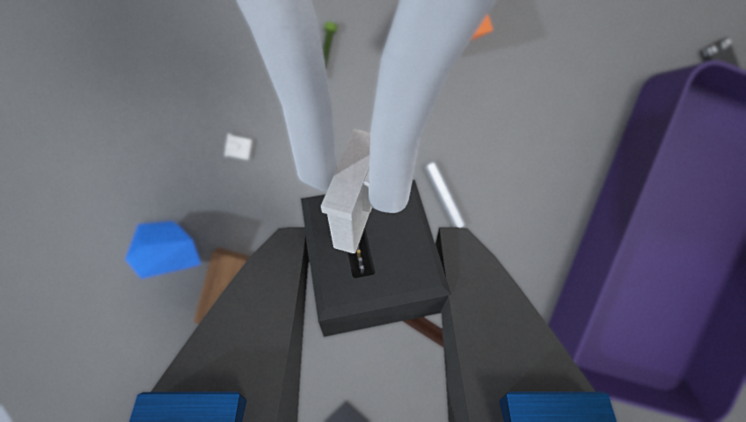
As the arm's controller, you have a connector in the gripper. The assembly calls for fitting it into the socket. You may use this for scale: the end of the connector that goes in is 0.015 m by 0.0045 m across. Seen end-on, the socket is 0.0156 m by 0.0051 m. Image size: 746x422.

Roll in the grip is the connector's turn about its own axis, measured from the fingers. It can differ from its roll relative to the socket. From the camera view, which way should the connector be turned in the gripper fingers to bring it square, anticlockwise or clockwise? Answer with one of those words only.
clockwise
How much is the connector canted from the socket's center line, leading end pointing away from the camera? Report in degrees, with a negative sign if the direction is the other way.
0
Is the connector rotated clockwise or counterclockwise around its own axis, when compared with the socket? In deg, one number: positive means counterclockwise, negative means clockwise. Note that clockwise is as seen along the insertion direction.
-29
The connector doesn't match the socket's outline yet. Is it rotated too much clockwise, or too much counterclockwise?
It's rotated too much clockwise.
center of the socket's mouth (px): [357, 244]
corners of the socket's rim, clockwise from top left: [340, 216], [362, 213], [375, 274], [352, 278]
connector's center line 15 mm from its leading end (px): [353, 175]
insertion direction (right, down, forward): [-0.02, 0.50, 0.87]
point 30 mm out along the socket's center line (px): [355, 165]
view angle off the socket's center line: 25 degrees
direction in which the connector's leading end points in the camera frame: [0.00, 0.50, 0.87]
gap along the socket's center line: 11.8 mm
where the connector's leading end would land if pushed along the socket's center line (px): [356, 244]
